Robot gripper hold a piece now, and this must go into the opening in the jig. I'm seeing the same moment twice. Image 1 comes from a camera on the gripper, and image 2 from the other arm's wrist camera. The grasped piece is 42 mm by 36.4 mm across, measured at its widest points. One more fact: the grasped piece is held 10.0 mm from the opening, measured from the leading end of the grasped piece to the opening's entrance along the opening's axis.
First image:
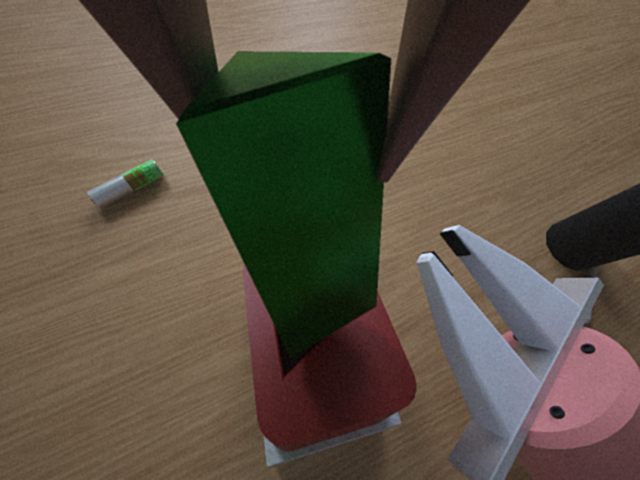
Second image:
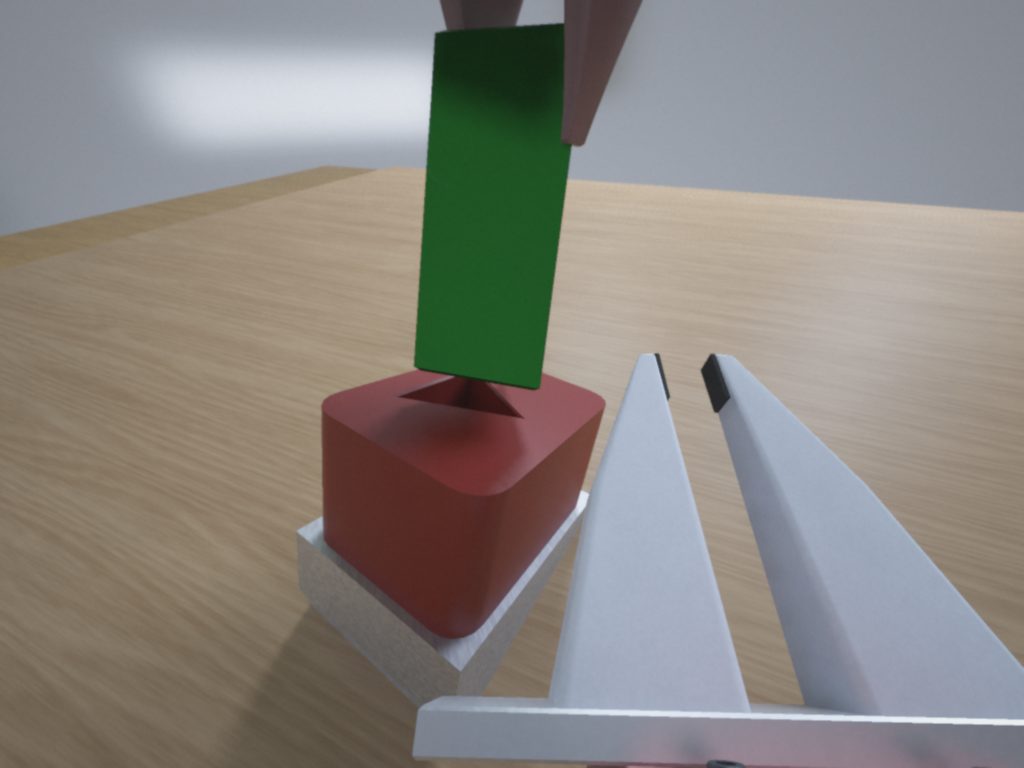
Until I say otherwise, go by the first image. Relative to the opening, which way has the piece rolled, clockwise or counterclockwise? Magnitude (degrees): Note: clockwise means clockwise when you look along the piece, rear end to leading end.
15° clockwise
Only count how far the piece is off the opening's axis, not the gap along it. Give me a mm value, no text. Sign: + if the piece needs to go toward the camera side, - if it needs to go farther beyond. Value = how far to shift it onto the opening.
1.9
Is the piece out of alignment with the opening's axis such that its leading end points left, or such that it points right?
Right
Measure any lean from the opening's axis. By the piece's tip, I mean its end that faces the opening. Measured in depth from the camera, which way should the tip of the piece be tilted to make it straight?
Away from the camera
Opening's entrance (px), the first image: (301, 322)
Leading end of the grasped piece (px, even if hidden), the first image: (321, 310)
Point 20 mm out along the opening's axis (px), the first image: (301, 303)
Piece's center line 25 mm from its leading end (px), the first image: (314, 277)
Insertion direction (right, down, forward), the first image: [-0.05, 0.64, 0.77]
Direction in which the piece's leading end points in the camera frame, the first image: [0.11, 0.69, 0.71]
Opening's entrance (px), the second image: (464, 391)
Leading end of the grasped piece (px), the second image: (487, 374)
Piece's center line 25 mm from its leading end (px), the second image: (494, 300)
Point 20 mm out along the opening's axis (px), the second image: (471, 338)
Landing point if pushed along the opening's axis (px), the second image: (483, 401)
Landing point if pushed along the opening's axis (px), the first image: (320, 319)
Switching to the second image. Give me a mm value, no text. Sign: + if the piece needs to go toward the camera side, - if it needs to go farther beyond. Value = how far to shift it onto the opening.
-5.6
